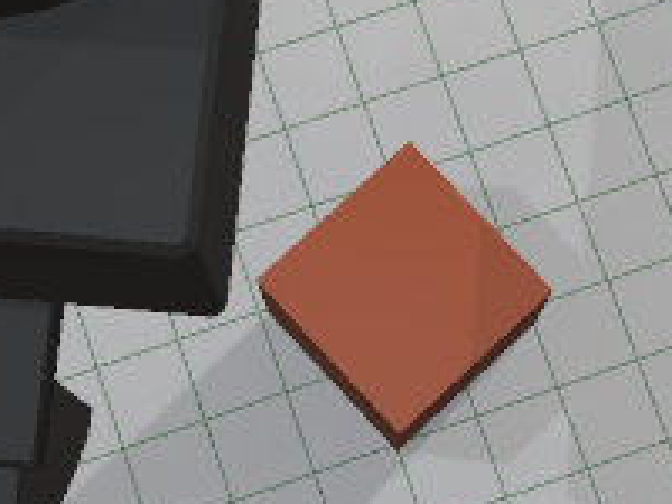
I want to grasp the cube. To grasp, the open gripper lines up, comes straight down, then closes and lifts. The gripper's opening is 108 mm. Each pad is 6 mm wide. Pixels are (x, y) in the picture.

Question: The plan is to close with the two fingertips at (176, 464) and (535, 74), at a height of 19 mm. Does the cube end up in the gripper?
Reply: Yes.
